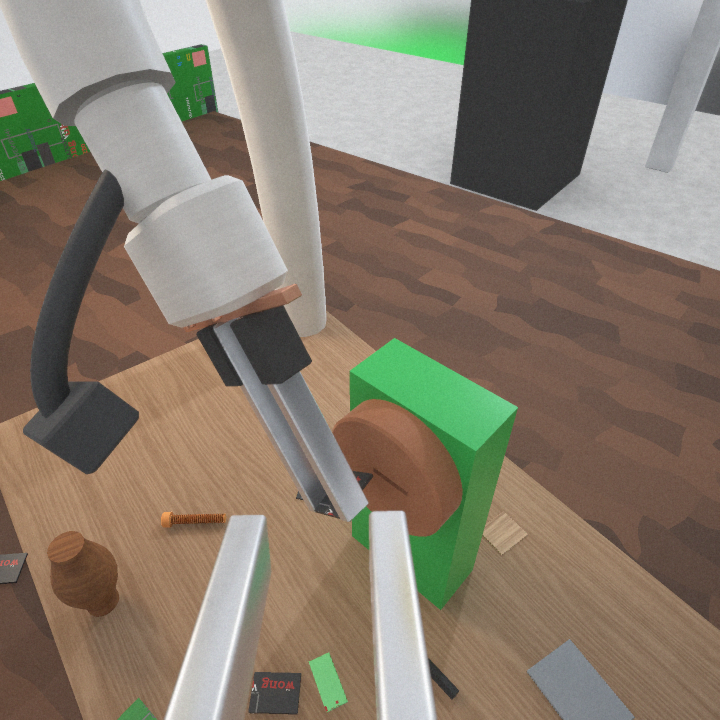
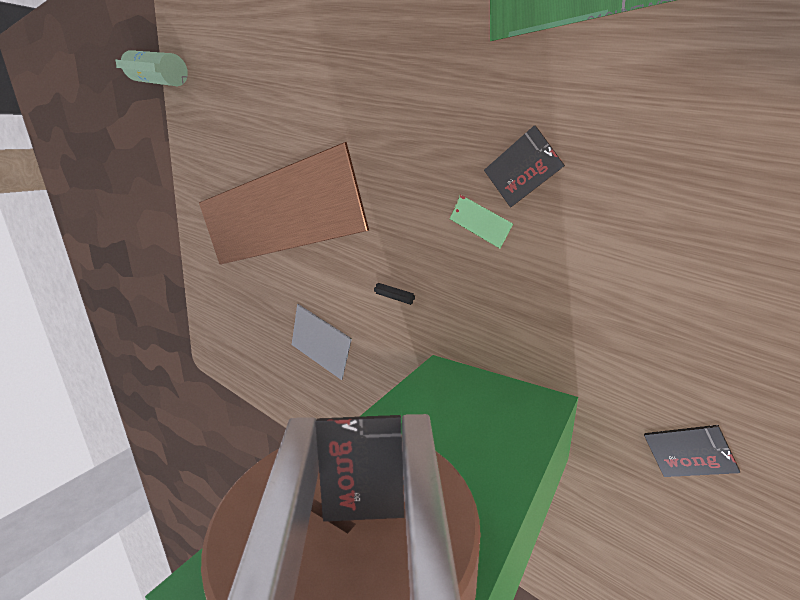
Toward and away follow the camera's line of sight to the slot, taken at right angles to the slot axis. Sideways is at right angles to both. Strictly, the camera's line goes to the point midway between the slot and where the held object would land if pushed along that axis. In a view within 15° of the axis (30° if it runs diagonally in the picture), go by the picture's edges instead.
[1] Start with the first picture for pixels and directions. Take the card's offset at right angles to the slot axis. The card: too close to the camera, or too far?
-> Too far
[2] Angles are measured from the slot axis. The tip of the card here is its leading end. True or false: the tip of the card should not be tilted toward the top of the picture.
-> True
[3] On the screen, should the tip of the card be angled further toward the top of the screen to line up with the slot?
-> No
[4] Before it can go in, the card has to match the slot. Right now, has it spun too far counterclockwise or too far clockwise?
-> counterclockwise
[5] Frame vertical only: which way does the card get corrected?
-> Toward the bottom
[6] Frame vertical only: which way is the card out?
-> Toward the top
